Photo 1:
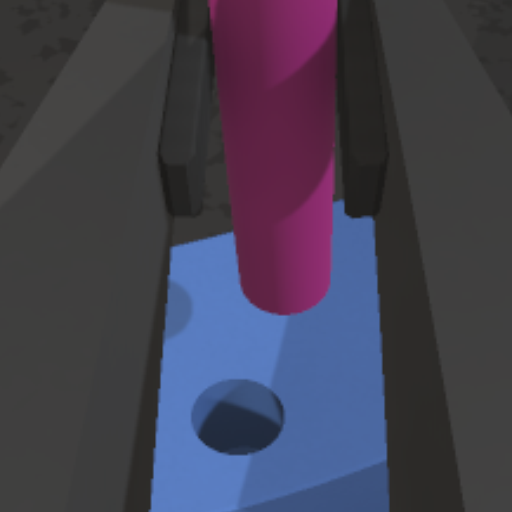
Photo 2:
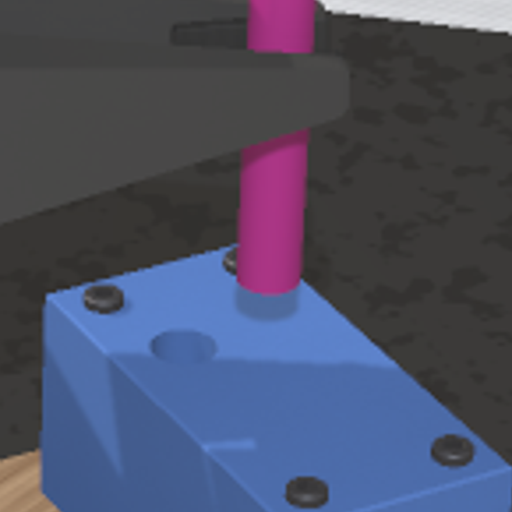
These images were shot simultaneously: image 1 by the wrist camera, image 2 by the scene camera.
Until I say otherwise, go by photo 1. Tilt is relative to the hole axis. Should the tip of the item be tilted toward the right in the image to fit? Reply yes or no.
no

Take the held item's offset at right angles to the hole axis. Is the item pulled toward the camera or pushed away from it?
pushed

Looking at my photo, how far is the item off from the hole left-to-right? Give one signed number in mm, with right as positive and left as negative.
+4.7 mm

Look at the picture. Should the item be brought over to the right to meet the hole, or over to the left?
left
